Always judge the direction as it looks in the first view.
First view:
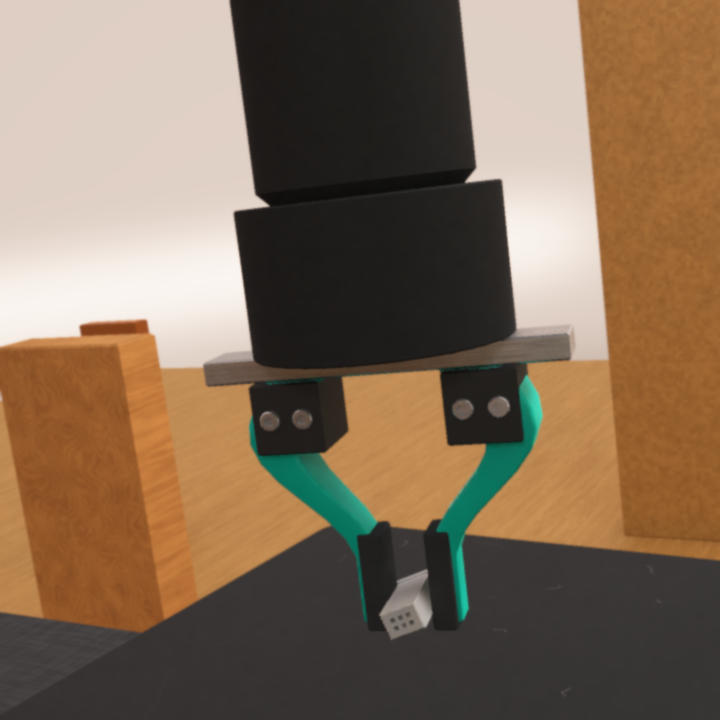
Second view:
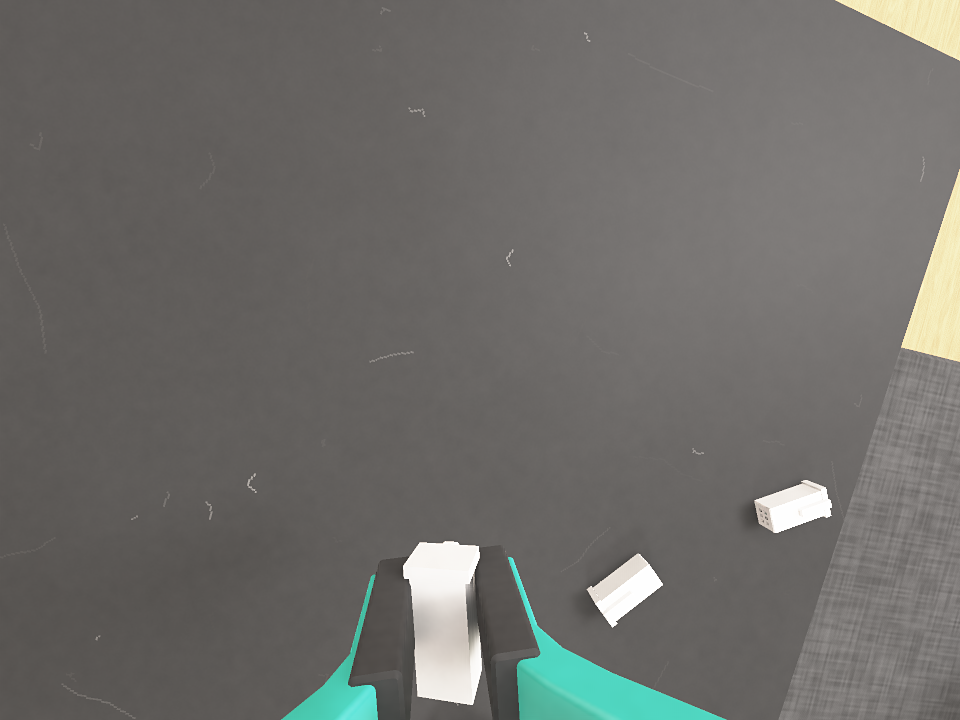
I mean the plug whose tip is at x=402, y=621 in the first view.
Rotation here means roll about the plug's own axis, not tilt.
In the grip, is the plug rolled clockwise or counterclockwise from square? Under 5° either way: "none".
counterclockwise
